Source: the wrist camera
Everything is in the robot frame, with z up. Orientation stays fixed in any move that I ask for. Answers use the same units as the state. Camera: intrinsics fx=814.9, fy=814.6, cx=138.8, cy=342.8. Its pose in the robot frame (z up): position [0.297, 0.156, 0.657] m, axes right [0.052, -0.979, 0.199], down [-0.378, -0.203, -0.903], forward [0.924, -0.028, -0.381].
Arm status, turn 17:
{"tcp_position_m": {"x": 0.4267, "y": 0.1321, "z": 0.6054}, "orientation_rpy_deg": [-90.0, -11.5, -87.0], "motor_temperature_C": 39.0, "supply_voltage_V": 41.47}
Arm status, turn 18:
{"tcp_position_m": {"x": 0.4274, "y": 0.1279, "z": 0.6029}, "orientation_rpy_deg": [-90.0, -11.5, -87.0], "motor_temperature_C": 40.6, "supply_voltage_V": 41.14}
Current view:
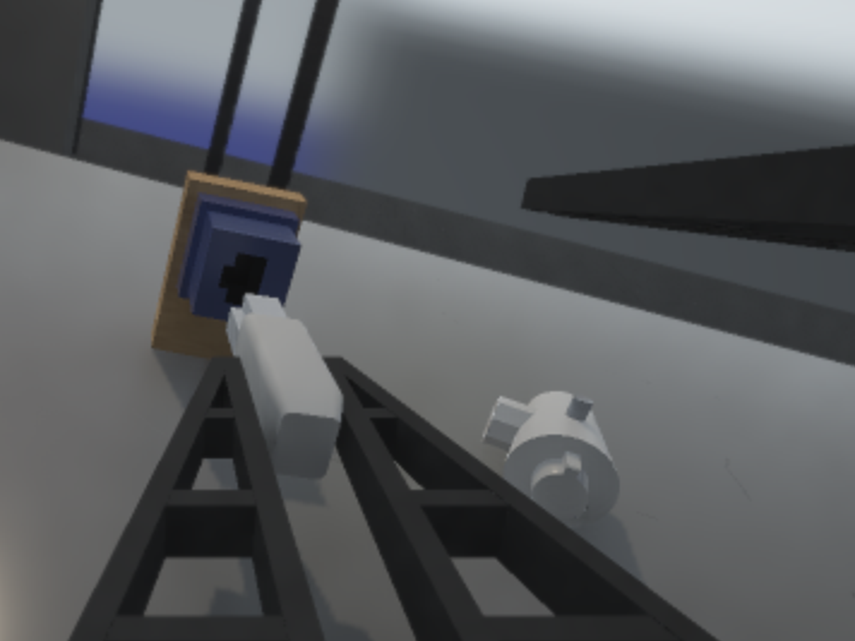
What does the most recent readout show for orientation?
[-90.0, -11.5, -87.0]
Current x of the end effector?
0.4274 m
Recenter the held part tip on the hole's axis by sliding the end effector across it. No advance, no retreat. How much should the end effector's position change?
{"x": 0.0000, "y": 0.0000, "z": 0.0023}
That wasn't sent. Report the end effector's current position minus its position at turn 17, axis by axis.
{"x": 0.0007, "y": -0.0042, "z": -0.0025}
